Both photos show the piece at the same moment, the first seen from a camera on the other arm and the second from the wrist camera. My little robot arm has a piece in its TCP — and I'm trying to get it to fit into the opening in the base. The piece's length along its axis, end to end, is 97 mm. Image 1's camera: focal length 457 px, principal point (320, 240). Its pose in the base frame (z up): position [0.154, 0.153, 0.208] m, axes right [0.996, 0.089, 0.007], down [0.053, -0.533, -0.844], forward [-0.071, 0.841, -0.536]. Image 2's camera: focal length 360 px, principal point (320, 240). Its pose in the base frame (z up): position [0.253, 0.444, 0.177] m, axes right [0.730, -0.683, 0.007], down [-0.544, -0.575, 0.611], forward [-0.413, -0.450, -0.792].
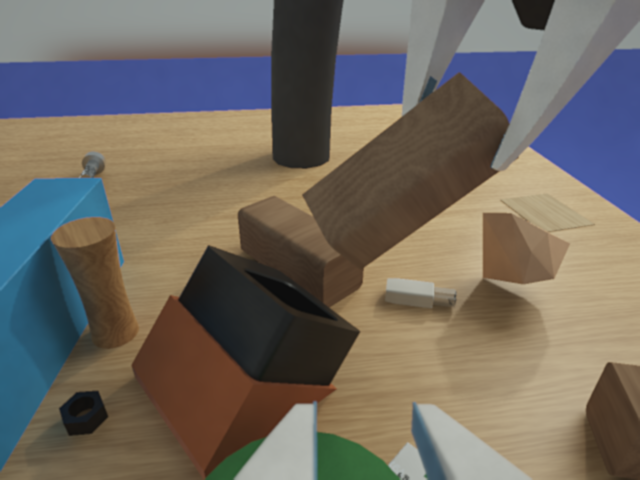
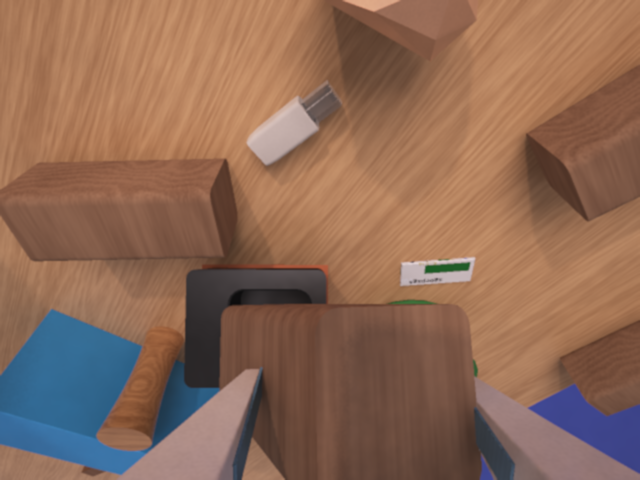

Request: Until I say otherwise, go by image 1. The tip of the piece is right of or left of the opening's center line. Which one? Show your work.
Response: Leading end at (332, 232), opening at (290, 294)
Gap along the axis ≈ 40.3 mm
Pushed straight in, it lands at (295, 297)
Its miss has a component of 5.3 px right
Scale that way ≈ 1.85 px/mm
Offset = 5.3 / 1.85 = 2.9 mm
=> right
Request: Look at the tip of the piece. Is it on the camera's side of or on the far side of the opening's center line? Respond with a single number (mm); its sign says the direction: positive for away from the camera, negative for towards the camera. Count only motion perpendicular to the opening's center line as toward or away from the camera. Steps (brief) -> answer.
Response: Image 1: leading end at (332, 232), opening at (290, 294)
Image 2: leading end at (265, 350), opening at (269, 331)
Let g be the gap along the axis, d the offset away from image 1's camera, and s the offset to the right in image 1
s ≈ 2.9 mm
In image 1 it looks 39.3 mm out along the axis: 0.98 g + 0.18 d = 39.3
In image 2 it looks 2.9 mm across the axis (right is positive): -0.94 d + 0.34 s = 2.9
Solving: g = 40.5 mm, d = -2.0 mm
=> -2.0
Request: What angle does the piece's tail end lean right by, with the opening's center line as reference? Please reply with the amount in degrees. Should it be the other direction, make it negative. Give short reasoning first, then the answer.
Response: Leading end at (332, 232)
50 mm back along its center line: (409, 174)
If it were straight, that would be at (378, 150)
The difference has a component of 38.0 px right
At about 1.92 px/mm, that's 38.0 / 1.92 = 19.8 mm
Its tail end leans asin(19.8 / 50) = 23° that way, so its leading end points left
=> 23
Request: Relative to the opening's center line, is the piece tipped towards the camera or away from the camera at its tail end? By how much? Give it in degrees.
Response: towards, 10 degrees
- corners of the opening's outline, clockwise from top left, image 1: (238, 266), (290, 283), (341, 321), (290, 308)
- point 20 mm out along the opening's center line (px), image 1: (309, 262)
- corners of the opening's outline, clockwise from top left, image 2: (229, 290), (310, 290), (309, 372), (228, 372)
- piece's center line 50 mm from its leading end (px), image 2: (311, 368)
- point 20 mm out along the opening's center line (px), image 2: (264, 339)
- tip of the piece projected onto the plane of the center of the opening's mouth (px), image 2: (275, 331)
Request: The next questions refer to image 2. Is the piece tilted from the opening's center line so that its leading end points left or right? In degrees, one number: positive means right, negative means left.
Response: -24
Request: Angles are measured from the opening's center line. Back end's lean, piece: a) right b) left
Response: a
